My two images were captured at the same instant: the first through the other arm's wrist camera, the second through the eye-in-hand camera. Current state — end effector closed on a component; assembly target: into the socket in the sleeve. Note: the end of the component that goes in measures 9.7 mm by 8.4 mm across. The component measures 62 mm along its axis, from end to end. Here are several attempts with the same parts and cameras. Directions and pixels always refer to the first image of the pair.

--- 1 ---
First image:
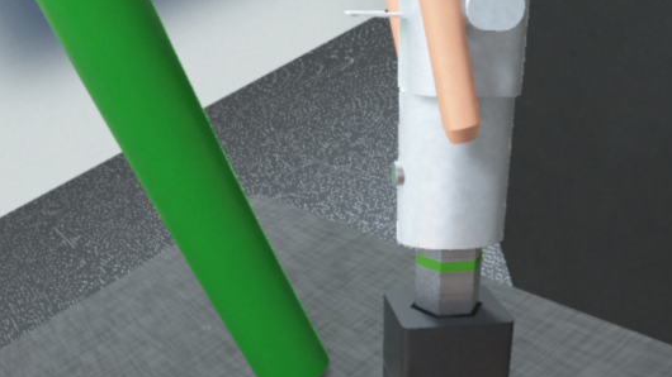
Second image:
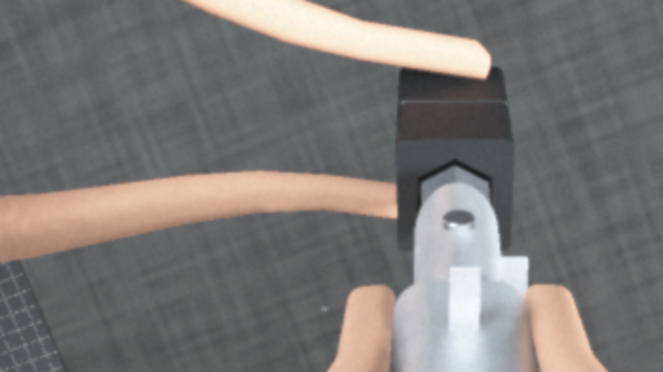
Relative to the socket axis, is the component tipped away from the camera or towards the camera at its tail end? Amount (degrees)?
0 degrees
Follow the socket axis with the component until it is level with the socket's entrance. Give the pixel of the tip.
x=446, y=304

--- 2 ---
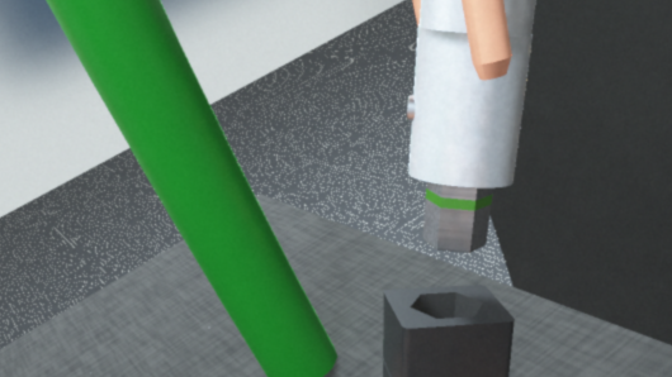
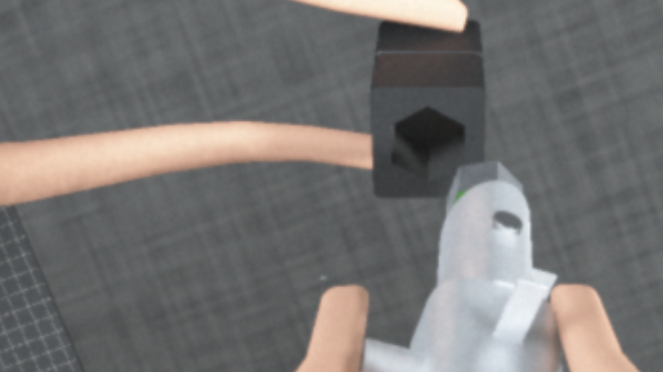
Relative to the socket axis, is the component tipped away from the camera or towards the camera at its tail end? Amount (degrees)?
1 degree towards
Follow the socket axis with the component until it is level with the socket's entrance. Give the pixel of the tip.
x=451, y=286
